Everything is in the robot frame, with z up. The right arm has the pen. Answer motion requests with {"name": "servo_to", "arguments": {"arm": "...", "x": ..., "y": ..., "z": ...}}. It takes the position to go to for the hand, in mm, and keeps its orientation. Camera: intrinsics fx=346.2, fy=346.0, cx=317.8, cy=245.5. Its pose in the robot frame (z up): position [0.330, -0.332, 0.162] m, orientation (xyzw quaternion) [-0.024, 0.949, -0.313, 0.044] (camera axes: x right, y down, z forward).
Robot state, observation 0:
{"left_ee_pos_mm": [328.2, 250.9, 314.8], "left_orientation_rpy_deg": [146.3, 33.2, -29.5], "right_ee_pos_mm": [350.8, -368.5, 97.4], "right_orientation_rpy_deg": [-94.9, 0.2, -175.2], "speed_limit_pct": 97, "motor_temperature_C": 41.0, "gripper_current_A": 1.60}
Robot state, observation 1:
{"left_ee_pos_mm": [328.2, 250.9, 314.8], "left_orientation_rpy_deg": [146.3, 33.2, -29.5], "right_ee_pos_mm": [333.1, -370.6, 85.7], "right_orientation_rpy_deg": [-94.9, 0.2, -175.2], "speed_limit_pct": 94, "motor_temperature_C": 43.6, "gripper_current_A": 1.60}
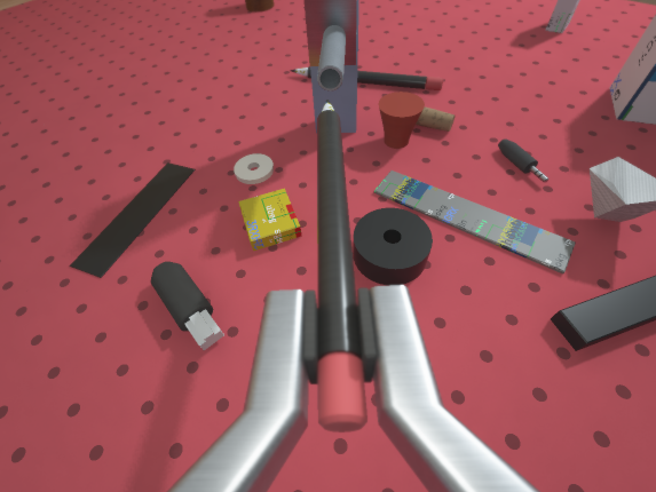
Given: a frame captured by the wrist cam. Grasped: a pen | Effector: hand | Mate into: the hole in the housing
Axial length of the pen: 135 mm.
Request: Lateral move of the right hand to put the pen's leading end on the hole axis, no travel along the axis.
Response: {"name": "servo_to", "arguments": {"arm": "right", "x": 333.3, "y": -370.6, "z": 83.3}}

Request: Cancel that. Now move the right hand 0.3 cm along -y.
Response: {"name": "servo_to", "arguments": {"arm": "right", "x": 333.1, "y": -373.6, "z": 85.7}}

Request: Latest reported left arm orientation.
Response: [146.3, 33.2, -29.5]
